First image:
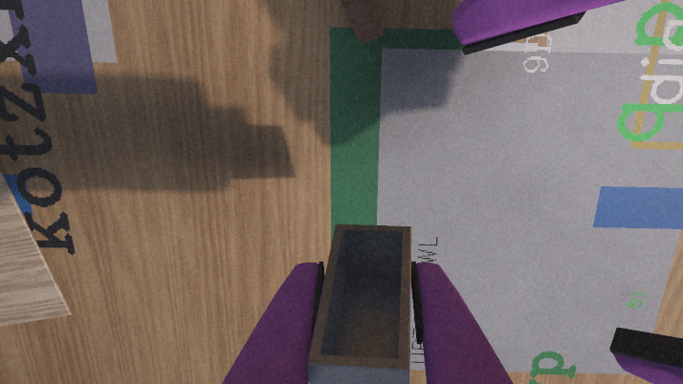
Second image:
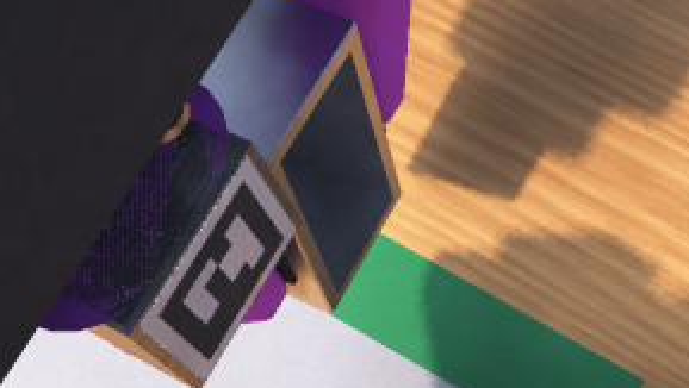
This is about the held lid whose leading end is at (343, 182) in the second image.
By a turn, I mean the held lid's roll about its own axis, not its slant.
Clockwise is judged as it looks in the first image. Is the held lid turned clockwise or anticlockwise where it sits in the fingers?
Clockwise
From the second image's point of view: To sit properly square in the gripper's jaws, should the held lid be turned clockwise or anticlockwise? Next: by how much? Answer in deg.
Anticlockwise, 5°
